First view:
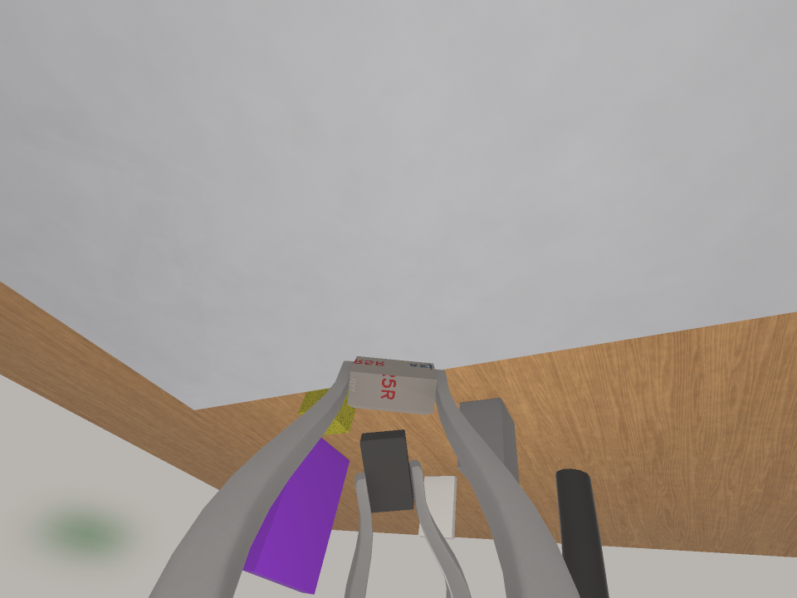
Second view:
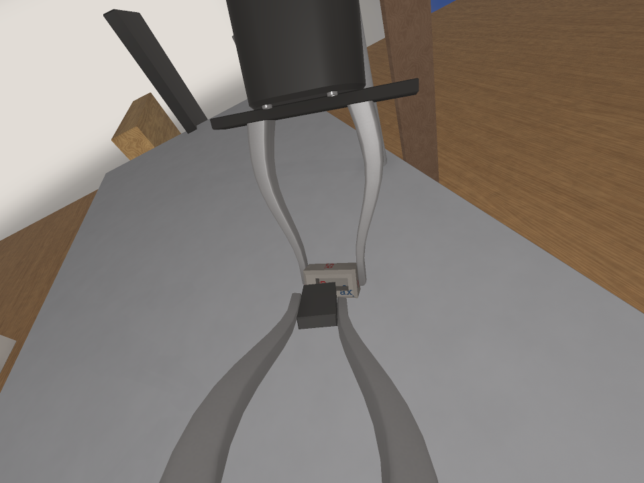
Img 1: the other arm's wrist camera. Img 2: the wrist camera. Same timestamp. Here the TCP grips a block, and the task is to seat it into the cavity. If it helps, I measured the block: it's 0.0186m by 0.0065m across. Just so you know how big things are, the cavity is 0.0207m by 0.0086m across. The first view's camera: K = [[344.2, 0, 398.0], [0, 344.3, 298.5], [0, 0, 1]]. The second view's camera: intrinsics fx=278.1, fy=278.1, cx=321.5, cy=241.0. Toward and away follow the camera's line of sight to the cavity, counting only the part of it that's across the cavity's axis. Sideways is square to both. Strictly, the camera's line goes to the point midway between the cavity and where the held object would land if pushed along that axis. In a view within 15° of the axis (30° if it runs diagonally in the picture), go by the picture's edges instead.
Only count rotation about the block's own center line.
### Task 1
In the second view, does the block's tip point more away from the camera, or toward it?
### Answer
Away

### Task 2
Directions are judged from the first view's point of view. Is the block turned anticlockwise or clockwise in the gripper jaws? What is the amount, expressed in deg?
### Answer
Clockwise, 12°
